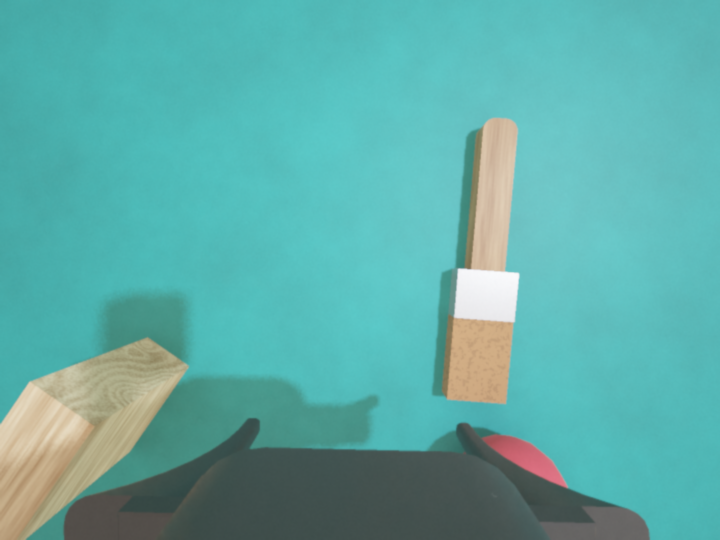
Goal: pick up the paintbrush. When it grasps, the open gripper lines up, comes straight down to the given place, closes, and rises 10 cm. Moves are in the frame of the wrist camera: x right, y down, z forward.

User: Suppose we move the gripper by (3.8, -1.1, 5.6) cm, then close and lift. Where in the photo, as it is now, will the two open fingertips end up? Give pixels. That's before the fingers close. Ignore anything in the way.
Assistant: (358, 359) and (497, 363)

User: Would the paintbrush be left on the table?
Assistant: Yes

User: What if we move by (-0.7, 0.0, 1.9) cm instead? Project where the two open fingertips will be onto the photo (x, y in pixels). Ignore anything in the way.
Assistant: (256, 406) and (428, 410)

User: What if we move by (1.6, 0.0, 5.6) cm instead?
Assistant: (318, 380) and (457, 383)

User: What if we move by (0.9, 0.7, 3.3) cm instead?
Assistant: (298, 409) and (456, 413)

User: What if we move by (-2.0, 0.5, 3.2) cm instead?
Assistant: (237, 406) and (396, 409)

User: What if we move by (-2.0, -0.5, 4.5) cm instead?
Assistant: (246, 377) and (393, 381)

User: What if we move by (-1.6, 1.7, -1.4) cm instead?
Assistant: (204, 491) and (422, 496)
